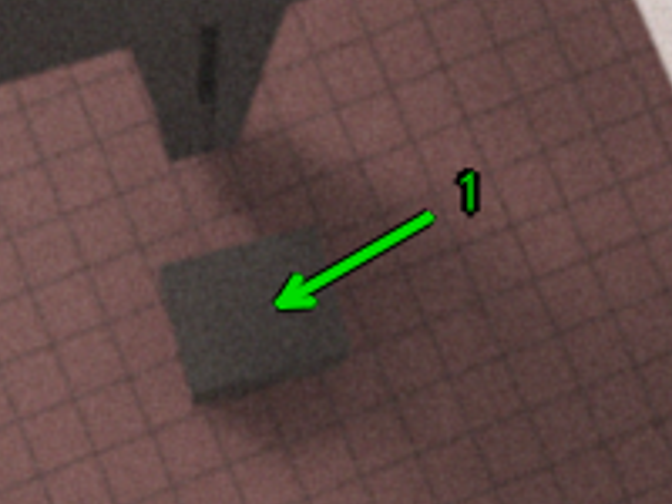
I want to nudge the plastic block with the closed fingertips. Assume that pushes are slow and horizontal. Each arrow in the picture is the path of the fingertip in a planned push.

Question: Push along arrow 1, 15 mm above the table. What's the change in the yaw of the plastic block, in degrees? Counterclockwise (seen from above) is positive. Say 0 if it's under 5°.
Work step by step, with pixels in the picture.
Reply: The push goes from (428, 217) to (281, 303).
In the picture, it goes mostly left.
The center of mass is at (252, 318).
The push's line passes through the center of mass.
Pushing left, through the center of mass, slides it with almost no turn.
Answer: 0
